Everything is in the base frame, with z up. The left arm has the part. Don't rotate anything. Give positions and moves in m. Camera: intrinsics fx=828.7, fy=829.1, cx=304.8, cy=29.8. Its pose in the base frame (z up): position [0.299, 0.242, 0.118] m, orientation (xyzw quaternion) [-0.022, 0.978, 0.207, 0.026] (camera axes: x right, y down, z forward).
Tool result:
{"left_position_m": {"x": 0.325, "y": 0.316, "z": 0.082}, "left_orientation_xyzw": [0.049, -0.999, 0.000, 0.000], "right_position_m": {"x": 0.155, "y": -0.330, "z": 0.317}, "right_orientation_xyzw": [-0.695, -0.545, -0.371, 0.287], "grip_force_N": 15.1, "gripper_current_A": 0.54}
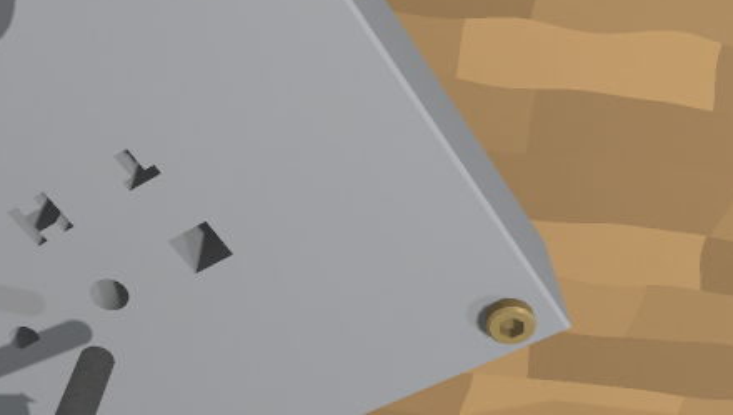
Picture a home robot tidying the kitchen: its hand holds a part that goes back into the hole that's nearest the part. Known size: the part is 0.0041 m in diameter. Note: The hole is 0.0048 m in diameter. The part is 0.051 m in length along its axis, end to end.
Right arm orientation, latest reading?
[-0.695, -0.545, -0.371, 0.287]

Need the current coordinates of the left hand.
{"x": 0.325, "y": 0.316, "z": 0.082}

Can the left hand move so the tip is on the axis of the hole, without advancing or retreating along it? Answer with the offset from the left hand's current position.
{"x": 0.000, "y": -0.004, "z": 0.000}

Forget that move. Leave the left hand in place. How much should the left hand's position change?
{"x": 0.000, "y": 0.000, "z": 0.000}
